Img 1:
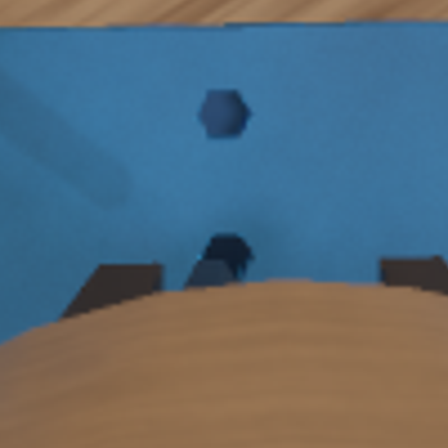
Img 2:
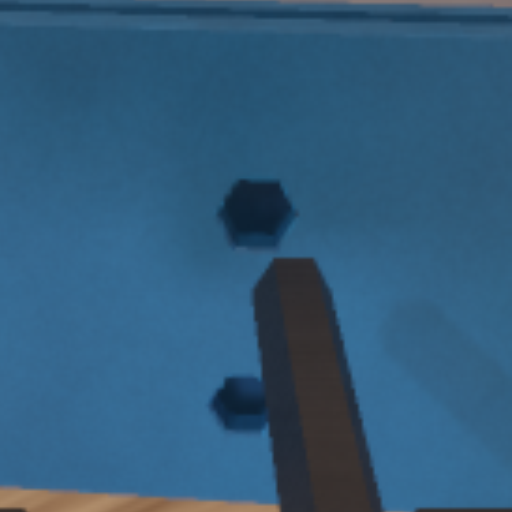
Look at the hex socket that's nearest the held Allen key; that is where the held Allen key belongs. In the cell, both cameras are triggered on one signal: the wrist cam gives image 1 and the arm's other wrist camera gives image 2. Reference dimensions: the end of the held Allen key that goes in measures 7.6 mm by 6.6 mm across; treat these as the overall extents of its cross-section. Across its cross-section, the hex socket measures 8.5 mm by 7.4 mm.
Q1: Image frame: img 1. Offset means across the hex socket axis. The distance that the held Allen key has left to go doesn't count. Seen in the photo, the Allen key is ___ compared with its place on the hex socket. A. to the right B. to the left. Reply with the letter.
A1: B
